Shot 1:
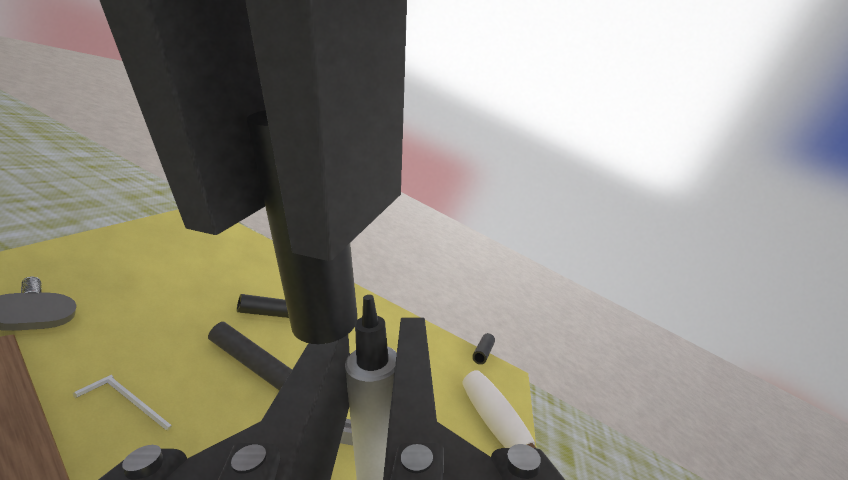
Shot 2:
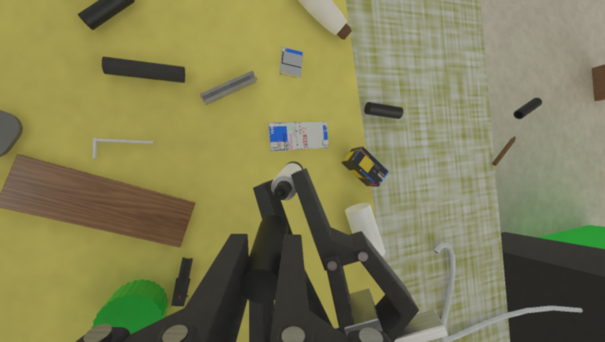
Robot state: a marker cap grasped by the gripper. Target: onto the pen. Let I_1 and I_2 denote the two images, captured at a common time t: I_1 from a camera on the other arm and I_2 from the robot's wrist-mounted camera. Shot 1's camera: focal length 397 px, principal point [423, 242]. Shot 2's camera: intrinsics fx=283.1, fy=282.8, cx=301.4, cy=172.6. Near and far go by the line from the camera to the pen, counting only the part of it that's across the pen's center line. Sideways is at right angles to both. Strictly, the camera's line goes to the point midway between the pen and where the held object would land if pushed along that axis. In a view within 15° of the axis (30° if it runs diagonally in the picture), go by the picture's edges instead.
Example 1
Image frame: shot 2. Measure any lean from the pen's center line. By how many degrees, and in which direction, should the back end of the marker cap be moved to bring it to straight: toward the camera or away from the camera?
5°, toward the camera
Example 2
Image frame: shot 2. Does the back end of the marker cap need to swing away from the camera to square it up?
No
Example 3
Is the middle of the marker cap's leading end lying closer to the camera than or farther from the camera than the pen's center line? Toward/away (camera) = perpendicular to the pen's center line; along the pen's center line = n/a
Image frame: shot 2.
farther
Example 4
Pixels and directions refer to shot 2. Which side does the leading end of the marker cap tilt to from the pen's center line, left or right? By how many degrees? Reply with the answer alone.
6° left
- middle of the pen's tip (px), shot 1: [368, 297]
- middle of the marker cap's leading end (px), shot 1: [325, 321]
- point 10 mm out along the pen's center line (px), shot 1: [365, 257]
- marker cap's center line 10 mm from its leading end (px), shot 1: [318, 281]
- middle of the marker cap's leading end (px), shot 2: [273, 227]
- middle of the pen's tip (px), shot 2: [279, 196]
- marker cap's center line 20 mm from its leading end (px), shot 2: [268, 251]
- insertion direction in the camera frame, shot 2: [0.06, -0.16, 0.98]
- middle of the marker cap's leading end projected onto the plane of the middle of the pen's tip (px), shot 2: [274, 226]
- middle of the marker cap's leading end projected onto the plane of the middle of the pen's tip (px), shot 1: [326, 329]
